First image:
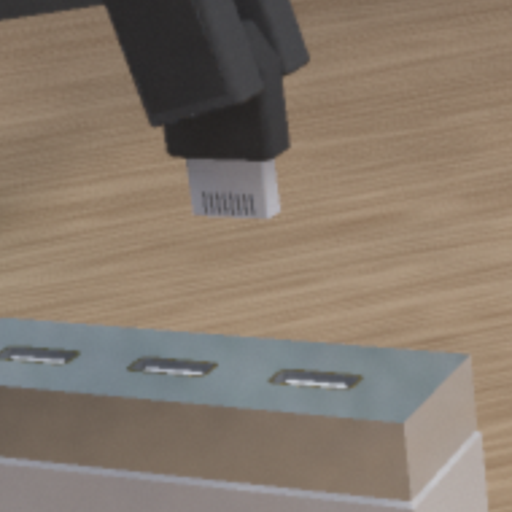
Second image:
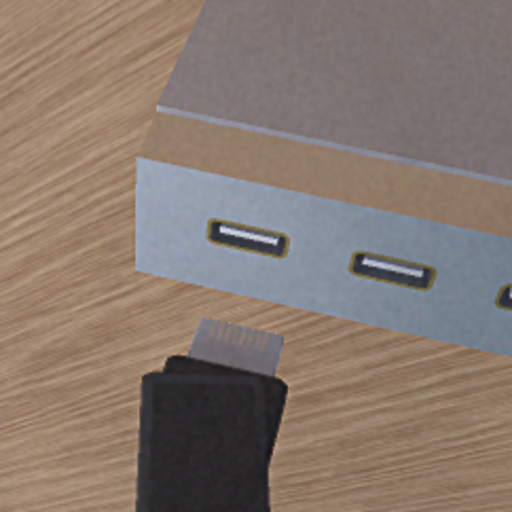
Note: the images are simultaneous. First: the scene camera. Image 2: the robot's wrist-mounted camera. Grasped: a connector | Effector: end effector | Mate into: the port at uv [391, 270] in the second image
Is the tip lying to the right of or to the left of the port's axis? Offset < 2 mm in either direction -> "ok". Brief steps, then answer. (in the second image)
Tip at [241, 334], port at [391, 270]
Gap along the axis ≈ 31.2 mm
Pushed straight in, it lands at [281, 205]
Its miss has a component of 123.4 px to the left
Scale that way ≈ 5.68 px/mm
Offset = 123.4 / 5.68 = 21.7 mm
Answer: Left
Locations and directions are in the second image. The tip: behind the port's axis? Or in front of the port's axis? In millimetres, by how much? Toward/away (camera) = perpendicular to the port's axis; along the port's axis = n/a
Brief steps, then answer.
The second image: tip at [241, 334], port at [391, 270]
The first image: tip at [236, 213], port at [172, 366]
Let g be the gap along the axis, d the offset away from the second image's camera, and s the offset to the right in the second image
s ≈ -21.7 mm
In the second image it looks 13.2 mm out along the axis: 0.68 g + 0.73 d + 0.06 s = 13.2
In the first image it looks 21.8 mm out along the axis: 0.93 g + 0.31 d + 0.2 s = 21.8
Solving: g = 31.2 mm, d = -9.2 mm
Answer: In front, 9.2 mm
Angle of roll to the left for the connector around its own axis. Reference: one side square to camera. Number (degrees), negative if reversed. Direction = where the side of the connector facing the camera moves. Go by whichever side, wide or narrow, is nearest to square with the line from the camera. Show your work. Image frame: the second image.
Across its tip, its midline runs from [199, 324] to [283, 343]
Square to the camera, that would run from [200, 321] to [282, 347]
So it's rolled about 7° to the left
Answer: 7
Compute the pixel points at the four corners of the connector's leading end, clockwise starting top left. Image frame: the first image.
[191, 215], [204, 207], [282, 211], [269, 220]
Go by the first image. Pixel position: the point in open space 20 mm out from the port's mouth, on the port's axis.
[154, 253]
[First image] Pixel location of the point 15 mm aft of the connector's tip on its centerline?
[224, 118]
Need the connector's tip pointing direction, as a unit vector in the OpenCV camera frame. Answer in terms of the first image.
[0.08, 0.90, 0.42]
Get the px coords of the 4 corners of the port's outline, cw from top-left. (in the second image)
[356, 252], [434, 269], [427, 289], [350, 271]
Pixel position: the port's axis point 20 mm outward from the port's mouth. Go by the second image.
[376, 352]
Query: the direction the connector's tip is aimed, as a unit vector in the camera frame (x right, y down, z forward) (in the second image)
[0.25, -0.78, 0.58]
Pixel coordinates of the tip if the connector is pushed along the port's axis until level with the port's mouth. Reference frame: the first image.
[261, 399]
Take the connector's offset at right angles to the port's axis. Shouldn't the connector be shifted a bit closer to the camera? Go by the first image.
No
